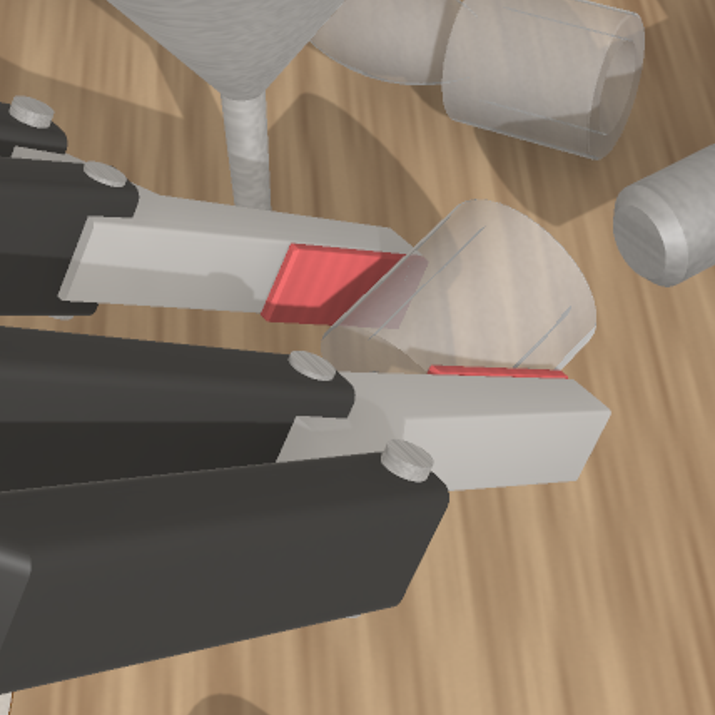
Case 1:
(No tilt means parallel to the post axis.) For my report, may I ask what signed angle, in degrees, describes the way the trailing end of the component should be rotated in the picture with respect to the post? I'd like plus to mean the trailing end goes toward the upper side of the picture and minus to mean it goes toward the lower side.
+16°
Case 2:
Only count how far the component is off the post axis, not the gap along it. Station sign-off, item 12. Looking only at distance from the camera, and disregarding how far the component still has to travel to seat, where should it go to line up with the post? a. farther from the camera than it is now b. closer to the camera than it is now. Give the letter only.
a
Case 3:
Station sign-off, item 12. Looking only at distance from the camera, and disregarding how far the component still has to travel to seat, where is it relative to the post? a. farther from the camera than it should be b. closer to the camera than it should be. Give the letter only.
b
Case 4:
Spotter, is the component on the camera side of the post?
Yes
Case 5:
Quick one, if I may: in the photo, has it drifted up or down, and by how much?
Up, 3.0 mm
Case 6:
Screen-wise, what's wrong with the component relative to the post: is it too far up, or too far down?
It's too far up on the screen.
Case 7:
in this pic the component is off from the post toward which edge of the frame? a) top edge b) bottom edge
a
